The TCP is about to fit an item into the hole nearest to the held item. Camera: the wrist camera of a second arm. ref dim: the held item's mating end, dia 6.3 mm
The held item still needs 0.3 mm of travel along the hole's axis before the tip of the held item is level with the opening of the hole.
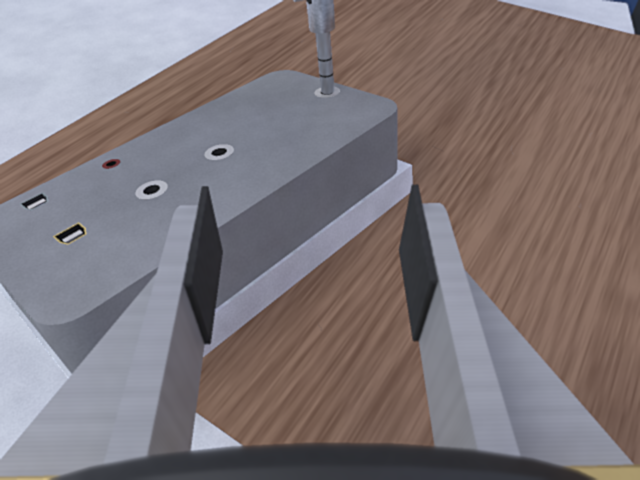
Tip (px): (328, 92)
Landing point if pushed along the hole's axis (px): (328, 93)
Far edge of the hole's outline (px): (326, 88)
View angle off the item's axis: 62.2 deg
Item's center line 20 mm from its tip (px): (324, 50)
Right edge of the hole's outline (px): (334, 91)
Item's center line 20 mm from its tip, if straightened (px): (323, 49)
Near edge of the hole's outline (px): (327, 94)
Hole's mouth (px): (327, 91)

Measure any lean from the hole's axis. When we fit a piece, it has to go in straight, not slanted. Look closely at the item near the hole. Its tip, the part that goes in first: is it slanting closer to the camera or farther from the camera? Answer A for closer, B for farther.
B

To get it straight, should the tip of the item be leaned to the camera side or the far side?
Lean it 3.2° to the camera side.
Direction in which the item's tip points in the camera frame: [0.09, 0.72, 0.69]

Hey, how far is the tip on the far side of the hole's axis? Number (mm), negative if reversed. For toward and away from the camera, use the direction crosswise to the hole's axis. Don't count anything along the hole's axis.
-1.5
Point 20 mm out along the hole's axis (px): (322, 49)

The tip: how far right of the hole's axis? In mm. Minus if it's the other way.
0.3
